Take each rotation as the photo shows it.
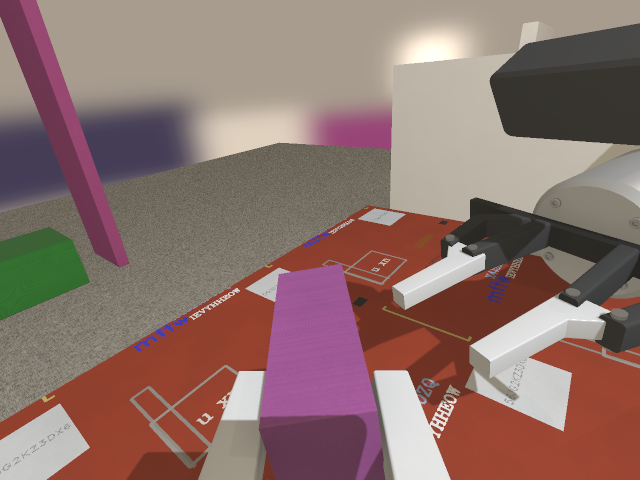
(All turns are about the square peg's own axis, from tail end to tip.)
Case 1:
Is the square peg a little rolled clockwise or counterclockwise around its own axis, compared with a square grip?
Counterclockwise
